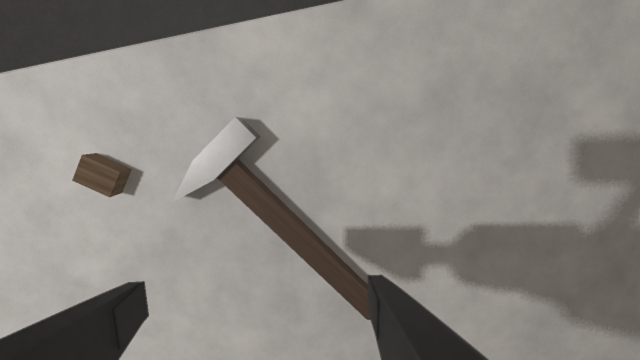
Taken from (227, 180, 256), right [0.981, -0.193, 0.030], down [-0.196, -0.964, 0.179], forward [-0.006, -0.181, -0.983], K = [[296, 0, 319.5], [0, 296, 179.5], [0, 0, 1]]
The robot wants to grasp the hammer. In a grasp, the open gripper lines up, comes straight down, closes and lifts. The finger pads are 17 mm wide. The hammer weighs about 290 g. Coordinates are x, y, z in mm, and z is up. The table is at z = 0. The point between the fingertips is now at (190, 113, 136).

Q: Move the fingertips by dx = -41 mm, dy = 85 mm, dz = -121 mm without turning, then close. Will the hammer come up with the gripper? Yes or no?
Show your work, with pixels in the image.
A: Open fingertips: (147, 123) and (270, 121)
Their height above the table: 15 mm
Way in: clear.
The fingers overlap it by 7 mm from their tips.
They meet a corner or a slope.
That's too steep for friction to hold.
Answer: No

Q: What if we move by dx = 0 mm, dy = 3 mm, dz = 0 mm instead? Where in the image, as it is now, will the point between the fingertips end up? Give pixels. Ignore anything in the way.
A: (256, 289)

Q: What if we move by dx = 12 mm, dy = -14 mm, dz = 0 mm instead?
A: (290, 317)
